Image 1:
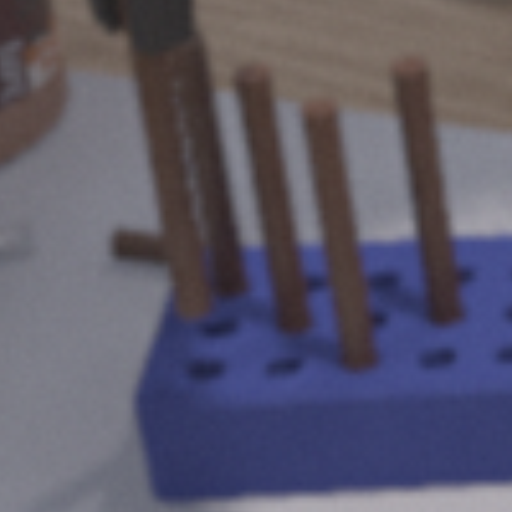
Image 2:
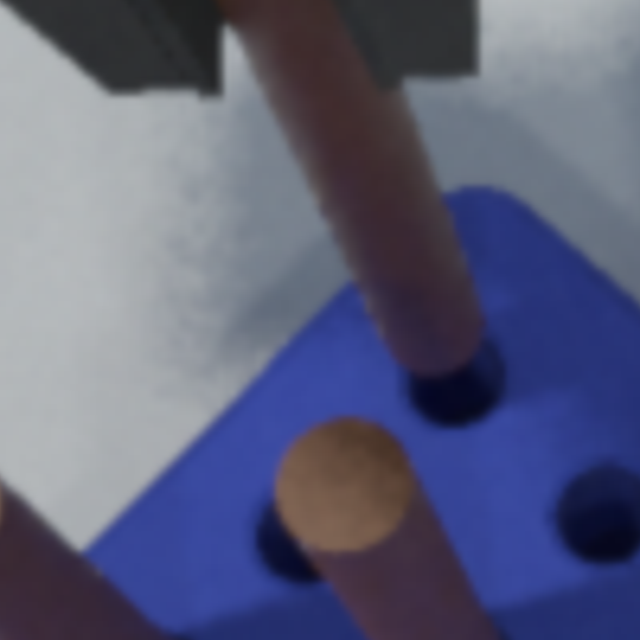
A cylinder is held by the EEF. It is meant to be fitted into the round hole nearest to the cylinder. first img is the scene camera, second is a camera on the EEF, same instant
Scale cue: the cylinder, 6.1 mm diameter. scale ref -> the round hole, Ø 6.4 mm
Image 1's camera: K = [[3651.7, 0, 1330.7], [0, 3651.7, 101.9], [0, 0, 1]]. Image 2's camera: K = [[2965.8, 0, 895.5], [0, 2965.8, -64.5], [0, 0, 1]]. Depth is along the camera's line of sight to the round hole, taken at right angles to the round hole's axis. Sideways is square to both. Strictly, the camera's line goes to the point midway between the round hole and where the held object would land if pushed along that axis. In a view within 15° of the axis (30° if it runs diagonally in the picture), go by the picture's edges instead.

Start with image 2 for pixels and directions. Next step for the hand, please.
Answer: It's lined up and straight, so slide it straight in.
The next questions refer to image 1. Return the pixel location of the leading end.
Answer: [194, 309]
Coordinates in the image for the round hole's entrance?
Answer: [205, 368]
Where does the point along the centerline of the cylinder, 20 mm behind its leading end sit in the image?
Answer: [176, 207]
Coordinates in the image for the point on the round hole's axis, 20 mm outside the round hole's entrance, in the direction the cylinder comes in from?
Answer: [186, 269]
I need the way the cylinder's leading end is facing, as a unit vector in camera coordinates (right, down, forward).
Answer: [0.00, 0.87, 0.49]
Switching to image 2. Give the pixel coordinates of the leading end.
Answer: [432, 323]
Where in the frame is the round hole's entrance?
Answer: [455, 377]
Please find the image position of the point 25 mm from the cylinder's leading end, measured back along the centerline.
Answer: [378, 192]
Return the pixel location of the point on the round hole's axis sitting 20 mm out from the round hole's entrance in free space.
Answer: [418, 284]
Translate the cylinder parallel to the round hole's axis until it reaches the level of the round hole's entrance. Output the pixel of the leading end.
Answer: [454, 377]
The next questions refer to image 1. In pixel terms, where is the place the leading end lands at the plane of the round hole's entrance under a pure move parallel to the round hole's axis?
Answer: [206, 369]
